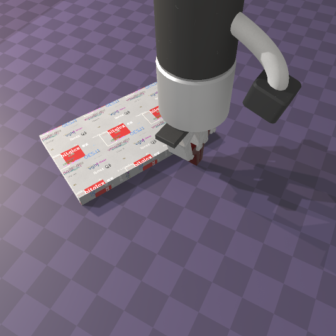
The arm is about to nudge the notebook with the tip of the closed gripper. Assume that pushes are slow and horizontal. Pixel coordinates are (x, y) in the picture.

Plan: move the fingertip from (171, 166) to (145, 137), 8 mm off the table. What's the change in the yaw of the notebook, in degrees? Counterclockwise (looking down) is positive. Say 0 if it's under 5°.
17
